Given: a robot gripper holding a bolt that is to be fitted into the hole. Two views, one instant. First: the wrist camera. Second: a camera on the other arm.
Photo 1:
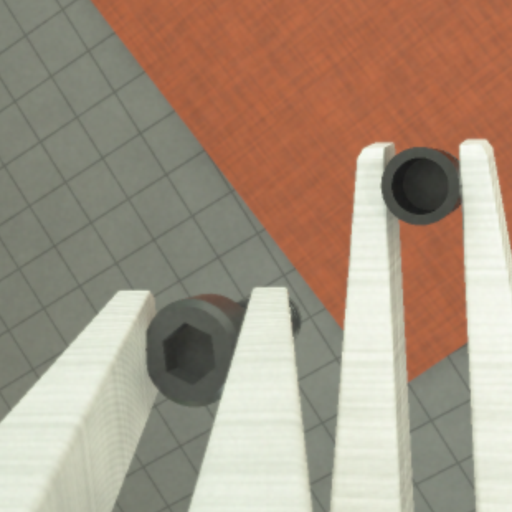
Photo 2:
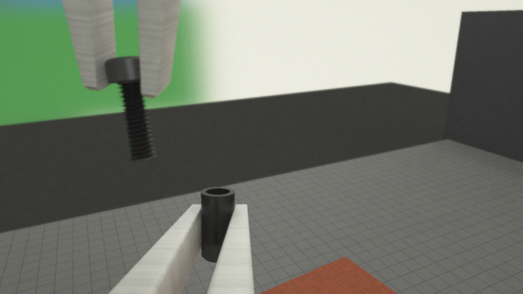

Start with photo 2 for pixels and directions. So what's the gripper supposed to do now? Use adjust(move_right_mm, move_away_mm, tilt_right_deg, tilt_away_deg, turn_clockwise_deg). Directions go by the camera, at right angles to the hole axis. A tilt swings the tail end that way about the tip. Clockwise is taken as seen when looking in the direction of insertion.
adjust(23.3, 12.0, 7, -2, 0)
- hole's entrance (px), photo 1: (420, 186)
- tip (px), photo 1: (276, 320)
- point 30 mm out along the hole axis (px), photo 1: (397, 191)
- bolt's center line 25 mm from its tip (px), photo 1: (203, 348)
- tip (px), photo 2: (142, 159)
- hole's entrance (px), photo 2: (217, 191)
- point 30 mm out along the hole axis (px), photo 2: (218, 104)
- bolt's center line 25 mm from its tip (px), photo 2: (129, 73)
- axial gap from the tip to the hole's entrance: 14 mm
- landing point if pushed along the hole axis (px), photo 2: (144, 205)
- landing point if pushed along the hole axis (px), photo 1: (296, 307)

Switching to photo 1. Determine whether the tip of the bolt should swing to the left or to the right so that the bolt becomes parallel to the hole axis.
left

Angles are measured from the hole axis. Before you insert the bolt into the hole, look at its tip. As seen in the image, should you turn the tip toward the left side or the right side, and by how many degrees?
The left side, 7.4 degrees
